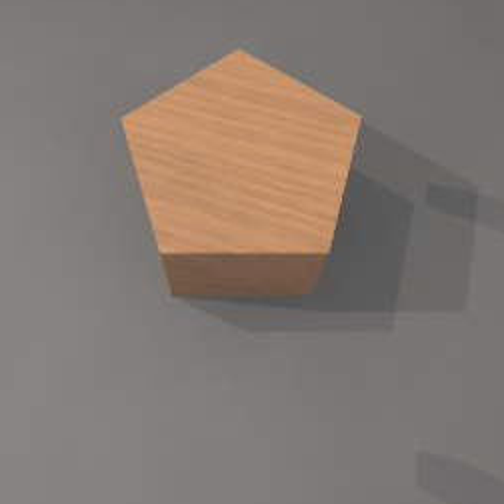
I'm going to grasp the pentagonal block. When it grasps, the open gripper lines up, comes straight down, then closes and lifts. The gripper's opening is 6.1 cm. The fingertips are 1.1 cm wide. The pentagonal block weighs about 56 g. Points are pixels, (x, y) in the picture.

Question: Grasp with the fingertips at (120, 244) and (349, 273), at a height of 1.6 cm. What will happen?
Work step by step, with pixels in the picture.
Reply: Way in: clear.
The fingers overlap it by 2.0 cm from their tips.
Width at the pads: 4.5 cm
Once gripped, the pads press on it about 20° from head-on.
Weight: about 56 g
Center of mass: (239, 182), 2.3 cm horizontally from the middle of where it's gripped
The pads can hold that.
Answer: It's held firmly, and lifts cleanly.
